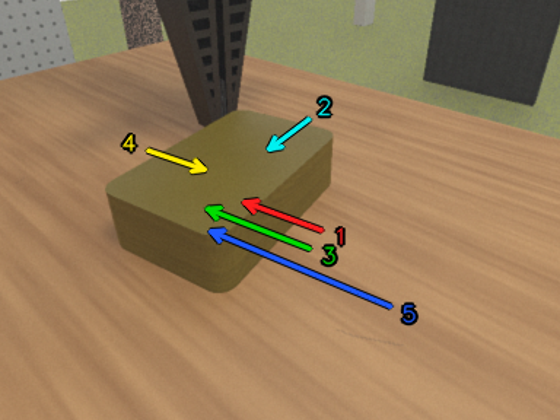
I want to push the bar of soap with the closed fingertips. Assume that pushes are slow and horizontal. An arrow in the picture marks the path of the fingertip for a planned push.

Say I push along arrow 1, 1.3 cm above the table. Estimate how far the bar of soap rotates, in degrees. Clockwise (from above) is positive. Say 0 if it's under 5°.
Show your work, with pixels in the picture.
The push goes from (321, 230) to (245, 202).
In the picture, it goes mostly left.
The center of mass is at (233, 183).
The push's line passes below the center of mass.
Pushing left, below the center of mass, turns it clockwise.
Answer: 18
